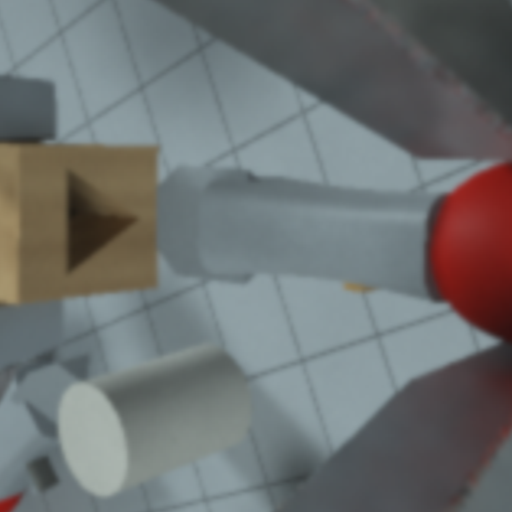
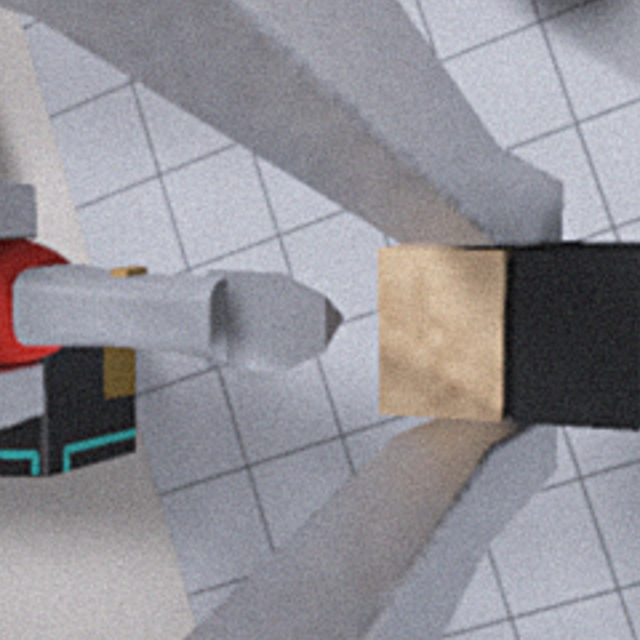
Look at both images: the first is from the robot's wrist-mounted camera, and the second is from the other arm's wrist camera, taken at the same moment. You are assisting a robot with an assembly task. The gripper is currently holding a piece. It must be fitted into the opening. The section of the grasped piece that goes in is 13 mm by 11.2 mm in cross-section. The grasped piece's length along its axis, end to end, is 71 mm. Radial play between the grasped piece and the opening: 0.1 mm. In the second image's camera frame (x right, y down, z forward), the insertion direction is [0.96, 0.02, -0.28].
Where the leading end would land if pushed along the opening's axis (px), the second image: [412, 324]
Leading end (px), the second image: [331, 321]
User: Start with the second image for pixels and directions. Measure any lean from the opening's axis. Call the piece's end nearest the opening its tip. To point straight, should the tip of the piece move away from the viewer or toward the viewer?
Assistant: away
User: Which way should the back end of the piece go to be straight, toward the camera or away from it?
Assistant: Toward the camera, by 2°.
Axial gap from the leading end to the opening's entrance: 11.0 mm
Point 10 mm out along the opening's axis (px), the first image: [144, 225]
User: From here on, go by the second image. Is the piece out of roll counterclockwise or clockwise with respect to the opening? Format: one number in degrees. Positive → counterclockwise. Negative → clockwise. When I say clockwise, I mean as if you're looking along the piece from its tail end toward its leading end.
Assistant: 0
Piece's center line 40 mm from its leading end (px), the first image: [440, 242]
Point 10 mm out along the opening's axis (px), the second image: [330, 316]
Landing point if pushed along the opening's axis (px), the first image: [112, 211]
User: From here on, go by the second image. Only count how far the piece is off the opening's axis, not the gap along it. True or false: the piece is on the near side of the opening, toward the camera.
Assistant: False
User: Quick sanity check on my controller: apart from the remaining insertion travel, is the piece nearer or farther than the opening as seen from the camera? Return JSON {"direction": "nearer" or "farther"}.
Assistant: {"direction": "farther"}
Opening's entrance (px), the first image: [92, 220]
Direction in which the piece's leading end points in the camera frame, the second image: [0.95, 0.04, -0.31]
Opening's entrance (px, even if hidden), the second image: [405, 319]
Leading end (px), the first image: [169, 215]
